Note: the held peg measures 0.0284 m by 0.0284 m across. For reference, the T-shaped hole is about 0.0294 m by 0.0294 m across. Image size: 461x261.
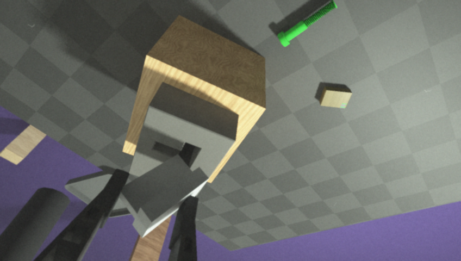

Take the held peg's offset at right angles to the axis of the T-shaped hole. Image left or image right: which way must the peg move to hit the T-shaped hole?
Image left
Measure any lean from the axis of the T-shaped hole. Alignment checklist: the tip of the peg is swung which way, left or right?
right
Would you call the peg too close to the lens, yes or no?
No
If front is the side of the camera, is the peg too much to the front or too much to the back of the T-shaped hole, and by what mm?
Too much to the back, 4.7 mm.
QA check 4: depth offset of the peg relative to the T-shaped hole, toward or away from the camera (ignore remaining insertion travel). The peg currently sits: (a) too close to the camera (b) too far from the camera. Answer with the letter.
b
